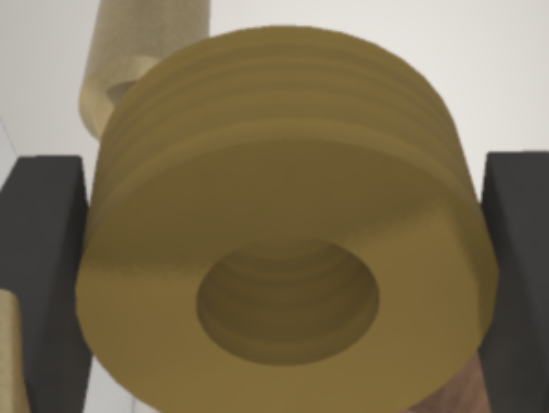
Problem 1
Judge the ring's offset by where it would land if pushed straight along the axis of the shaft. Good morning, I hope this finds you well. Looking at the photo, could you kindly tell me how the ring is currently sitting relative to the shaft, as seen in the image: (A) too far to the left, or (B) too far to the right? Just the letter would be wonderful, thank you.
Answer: B

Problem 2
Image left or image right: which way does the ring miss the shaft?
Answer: Image right

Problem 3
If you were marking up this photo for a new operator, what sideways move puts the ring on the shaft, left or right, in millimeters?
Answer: Left, 16.2 mm

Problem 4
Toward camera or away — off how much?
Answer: 2.3 mm toward the camera.
